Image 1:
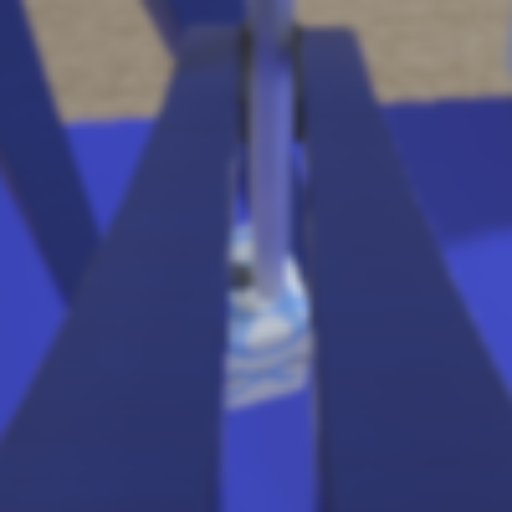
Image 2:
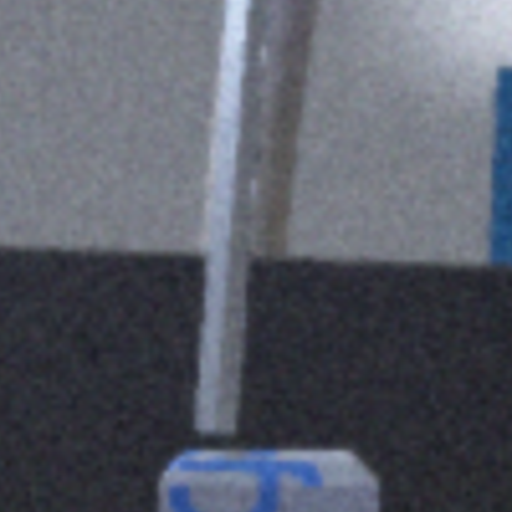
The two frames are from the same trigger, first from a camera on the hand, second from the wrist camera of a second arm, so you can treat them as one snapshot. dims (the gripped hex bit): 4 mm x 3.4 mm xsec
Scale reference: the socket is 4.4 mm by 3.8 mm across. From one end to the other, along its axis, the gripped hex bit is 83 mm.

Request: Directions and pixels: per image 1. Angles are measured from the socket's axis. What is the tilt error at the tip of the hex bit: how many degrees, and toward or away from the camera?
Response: 1.6° away from the camera

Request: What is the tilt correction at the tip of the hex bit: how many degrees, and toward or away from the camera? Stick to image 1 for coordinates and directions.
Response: 1.6° toward the camera

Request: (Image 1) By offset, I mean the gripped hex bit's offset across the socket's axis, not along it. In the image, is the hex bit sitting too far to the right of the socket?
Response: Yes

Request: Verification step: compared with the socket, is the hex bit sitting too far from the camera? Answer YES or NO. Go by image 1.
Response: NO

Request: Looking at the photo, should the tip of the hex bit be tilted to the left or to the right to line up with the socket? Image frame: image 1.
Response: To the left.

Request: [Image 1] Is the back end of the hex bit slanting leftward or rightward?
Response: It slants leftward.
